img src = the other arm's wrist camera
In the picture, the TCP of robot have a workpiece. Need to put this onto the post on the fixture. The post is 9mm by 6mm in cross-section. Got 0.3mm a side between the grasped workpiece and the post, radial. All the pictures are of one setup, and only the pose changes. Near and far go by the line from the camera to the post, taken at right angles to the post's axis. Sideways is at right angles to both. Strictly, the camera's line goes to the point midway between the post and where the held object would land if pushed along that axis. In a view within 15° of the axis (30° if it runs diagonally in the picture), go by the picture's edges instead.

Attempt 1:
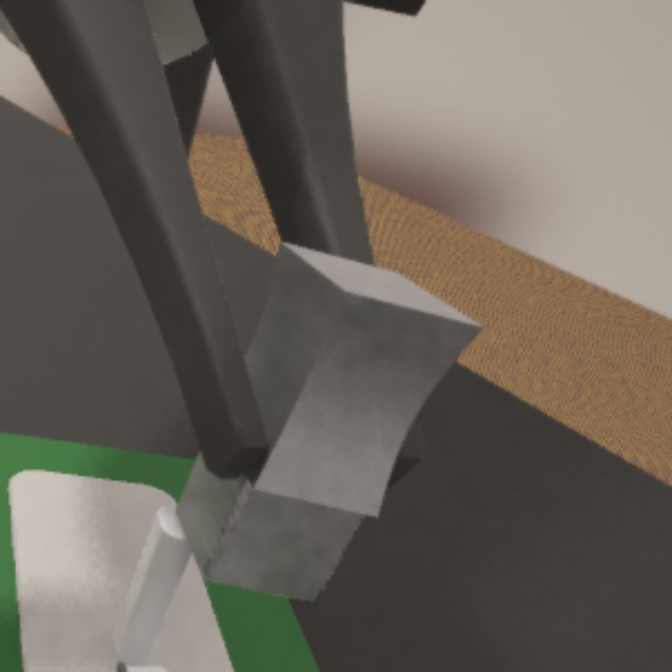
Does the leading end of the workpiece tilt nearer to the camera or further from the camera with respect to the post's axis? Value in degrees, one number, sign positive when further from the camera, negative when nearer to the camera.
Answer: -7
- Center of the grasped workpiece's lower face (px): (242, 555)

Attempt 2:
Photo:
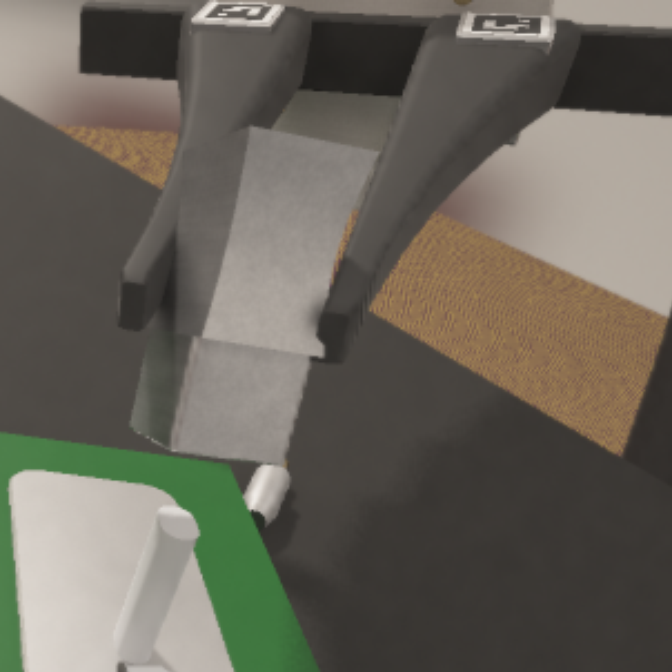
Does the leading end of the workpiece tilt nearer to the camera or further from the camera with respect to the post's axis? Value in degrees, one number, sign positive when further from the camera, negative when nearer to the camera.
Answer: -19
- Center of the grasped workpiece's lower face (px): (202, 446)

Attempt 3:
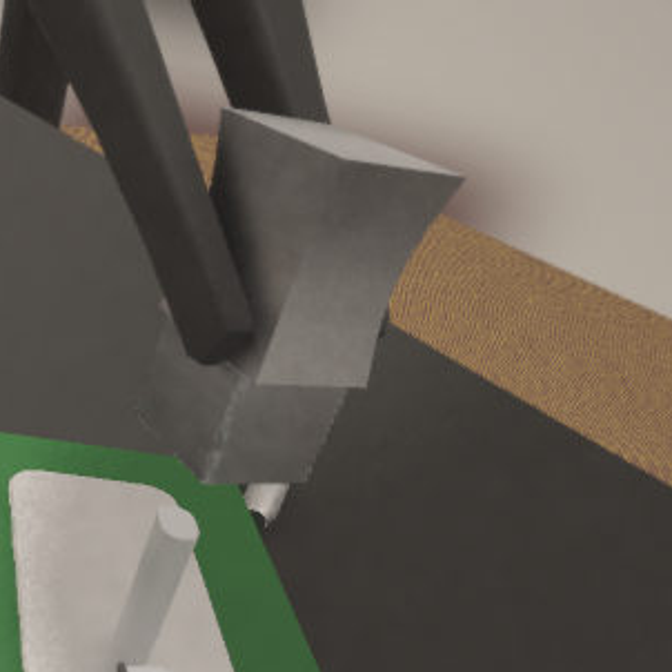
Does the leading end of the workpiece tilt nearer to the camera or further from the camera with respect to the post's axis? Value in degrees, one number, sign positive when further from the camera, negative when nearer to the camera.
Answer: -3
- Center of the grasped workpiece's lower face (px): (217, 447)

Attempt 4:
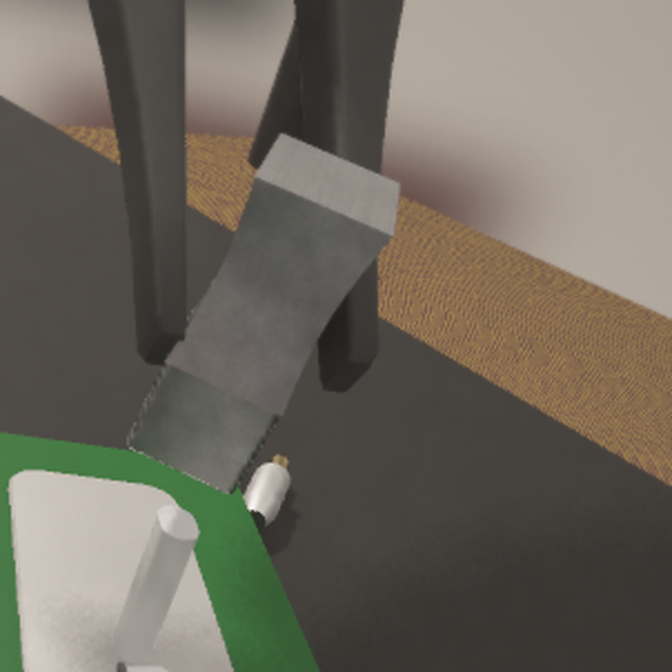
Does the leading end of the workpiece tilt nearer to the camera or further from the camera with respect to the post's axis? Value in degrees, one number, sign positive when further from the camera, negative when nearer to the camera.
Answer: 3
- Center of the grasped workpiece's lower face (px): (190, 440)

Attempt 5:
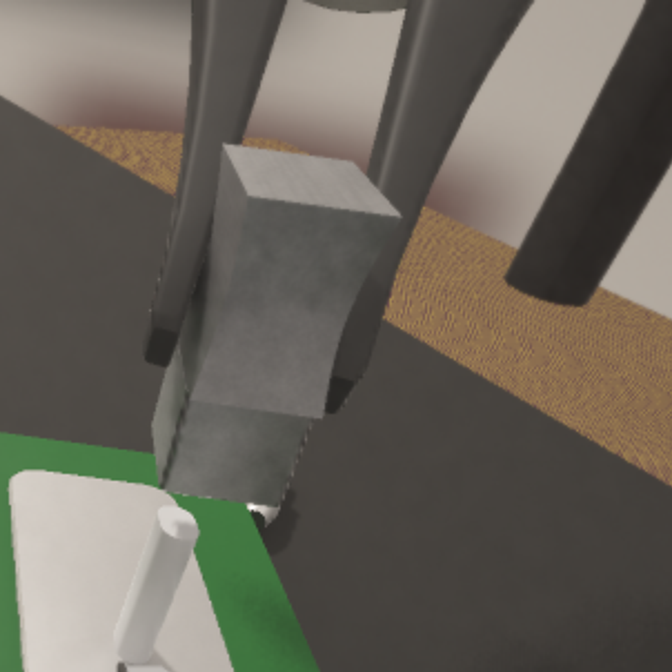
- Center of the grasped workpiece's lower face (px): (212, 464)

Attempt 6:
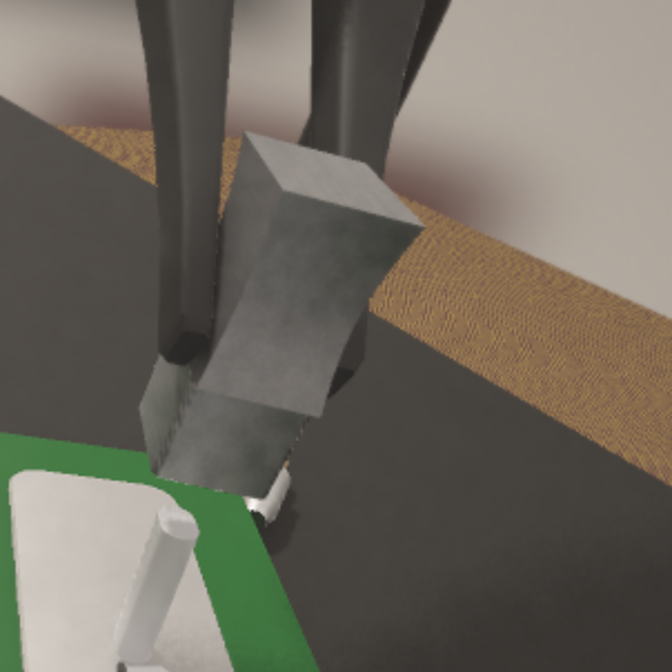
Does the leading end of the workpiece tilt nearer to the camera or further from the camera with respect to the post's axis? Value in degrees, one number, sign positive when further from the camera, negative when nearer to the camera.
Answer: 1
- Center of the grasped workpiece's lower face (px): (199, 451)

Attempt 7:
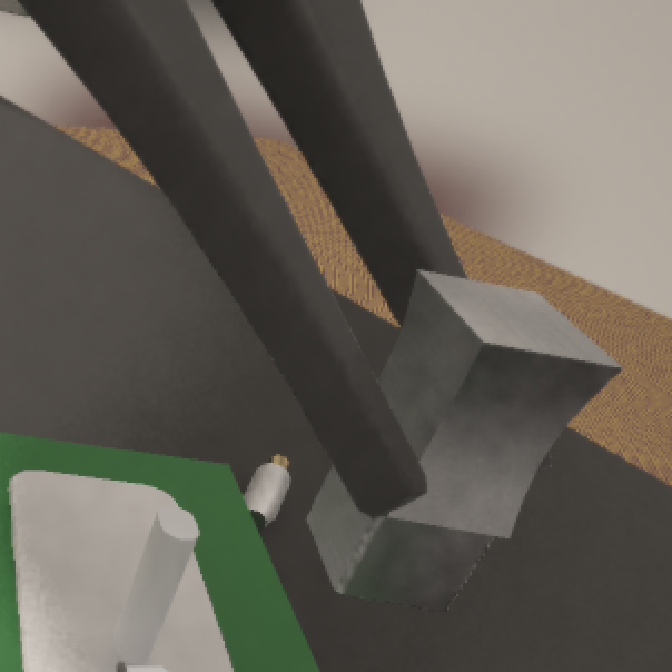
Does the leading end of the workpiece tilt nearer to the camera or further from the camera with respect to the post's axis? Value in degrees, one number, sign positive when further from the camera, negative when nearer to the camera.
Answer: 0
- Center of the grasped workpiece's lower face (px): (372, 563)
